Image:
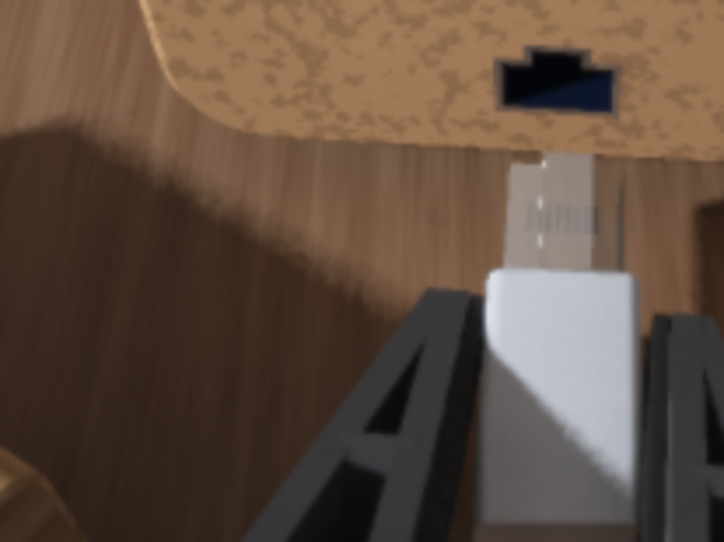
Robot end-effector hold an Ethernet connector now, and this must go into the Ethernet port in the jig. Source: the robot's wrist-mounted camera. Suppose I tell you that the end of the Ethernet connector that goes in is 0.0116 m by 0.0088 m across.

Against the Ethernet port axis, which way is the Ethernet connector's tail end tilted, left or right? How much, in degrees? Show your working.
Leading end at [565, 183]
30 mm back along its center line: [557, 454]
If it were straight, that would be at [539, 451]
The difference has a component of 18.2 px right
At about 11.28 px/mm, that's 18.2 / 11.28 = 1.6 mm
Its tail end leans asin(1.6 / 30) = 3° that way, so its leading end points left
Answer: 3 degrees right
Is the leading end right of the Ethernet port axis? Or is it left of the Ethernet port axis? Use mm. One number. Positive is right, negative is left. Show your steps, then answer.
Leading end at [565, 183], Ethernet port at [557, 88]
Gap along the axis ≈ 11.1 mm
Pushed straight in, it lands at [573, 103]
Its miss has a component of 17.1 px right
Scale that way ≈ 9.13 px/mm
Offset = 17.1 / 9.13 = 1.9 mm
Answer: 1.9
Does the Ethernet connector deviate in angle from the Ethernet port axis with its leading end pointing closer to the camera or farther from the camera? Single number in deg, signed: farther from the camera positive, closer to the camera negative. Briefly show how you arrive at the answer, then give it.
If it were straight, the Ethernet connector would be seen about 53° from end-on
It's seen about 54° from end-on
Its tail end leans 54 - 53 = 1° farther from the camera, so its leading end points closer to the camera
Answer: -1
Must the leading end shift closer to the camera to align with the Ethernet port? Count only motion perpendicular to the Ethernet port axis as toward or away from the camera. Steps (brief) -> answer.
Leading end at [565, 183], Ethernet port at [557, 88]
Gap along the axis ≈ 11.1 mm
Pushed straight in, it lands at [573, 103]
Its miss has a component of 13.4 px farther from the camera
Scale that way ≈ 6.0 px/mm
Offset = 13.4 / 6.0 = 2.2 mm
Answer: yes
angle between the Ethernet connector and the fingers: 16 degrees
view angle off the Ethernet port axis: 48 degrees
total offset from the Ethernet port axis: 2.9 mm
